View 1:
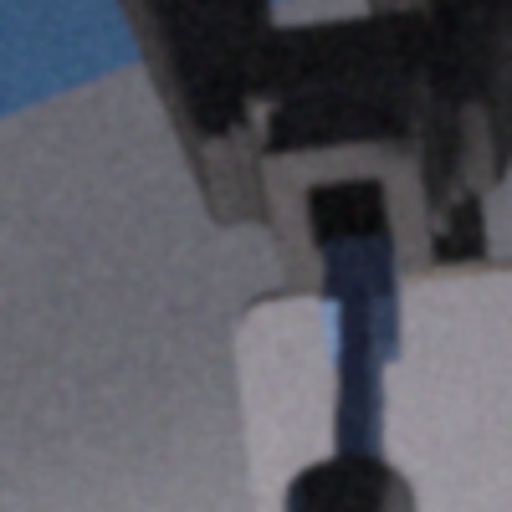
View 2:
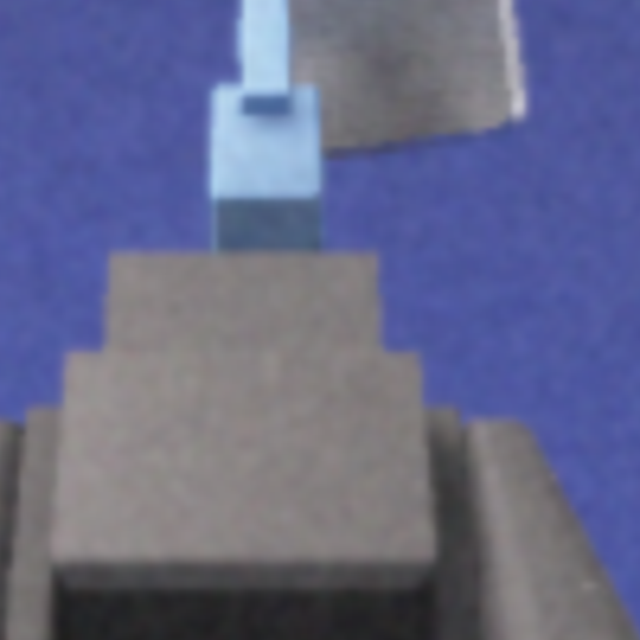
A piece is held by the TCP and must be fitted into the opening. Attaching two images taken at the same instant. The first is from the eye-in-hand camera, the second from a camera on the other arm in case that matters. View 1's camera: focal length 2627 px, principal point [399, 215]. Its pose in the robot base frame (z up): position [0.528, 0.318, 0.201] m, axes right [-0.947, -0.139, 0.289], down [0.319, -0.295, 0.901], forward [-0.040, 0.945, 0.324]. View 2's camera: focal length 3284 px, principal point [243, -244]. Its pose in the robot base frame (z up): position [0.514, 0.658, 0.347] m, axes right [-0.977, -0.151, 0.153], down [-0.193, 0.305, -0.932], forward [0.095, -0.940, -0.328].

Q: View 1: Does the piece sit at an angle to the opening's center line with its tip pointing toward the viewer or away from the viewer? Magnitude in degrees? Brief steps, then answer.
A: If it were straight, the piece would be seen about 28° from end-on
It's seen about 26° from end-on
Its back end leans 28 - 26 = 2° toward the viewer, so its tip points away from the viewer
Answer: away, 2 degrees
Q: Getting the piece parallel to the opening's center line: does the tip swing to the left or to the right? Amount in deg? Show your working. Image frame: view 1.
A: Tip at [363, 268]
30 mm back along its center line: [359, 461]
If it were straight, that would be at [362, 478]
The difference has a component of 3.0 px to the left
At about 14.77 px/mm, that's 3.0 / 14.77 = 0.2 mm
Its back end leans asin(0.2 / 30) = 0° that way
Answer: 0 degrees
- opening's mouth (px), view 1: [348, 215]
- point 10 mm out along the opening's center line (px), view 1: [347, 273]
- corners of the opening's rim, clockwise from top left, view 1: [304, 186], [381, 176], [392, 244], [316, 254]
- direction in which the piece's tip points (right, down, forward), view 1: [0.00, -0.42, 0.91]
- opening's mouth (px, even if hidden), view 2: [243, 360]
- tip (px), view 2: [267, 242]
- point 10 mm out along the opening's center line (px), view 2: [243, 238]
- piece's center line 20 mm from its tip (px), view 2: [265, 47]
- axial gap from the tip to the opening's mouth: 10.1 mm
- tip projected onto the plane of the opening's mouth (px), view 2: [269, 366]
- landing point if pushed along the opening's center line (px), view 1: [363, 210]
